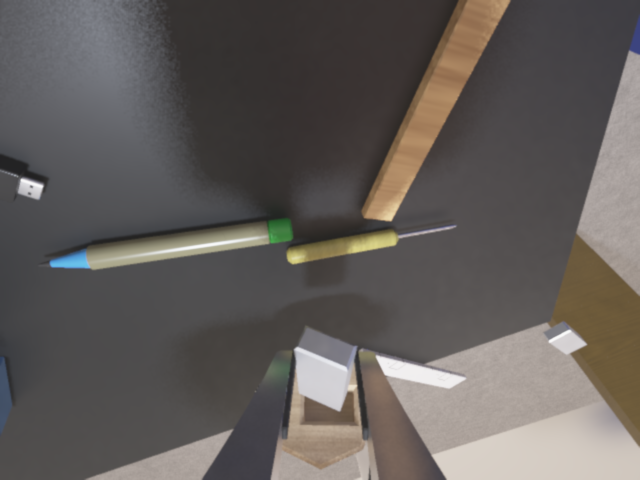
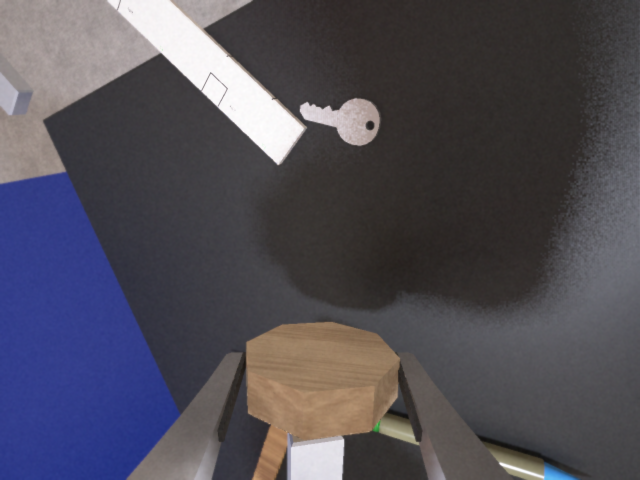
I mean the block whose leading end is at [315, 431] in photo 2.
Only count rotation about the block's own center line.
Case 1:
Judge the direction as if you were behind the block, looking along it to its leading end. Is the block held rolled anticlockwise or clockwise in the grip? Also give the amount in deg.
Clockwise, 22°

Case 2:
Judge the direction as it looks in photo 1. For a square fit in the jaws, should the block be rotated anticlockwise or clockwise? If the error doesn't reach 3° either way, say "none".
Anticlockwise
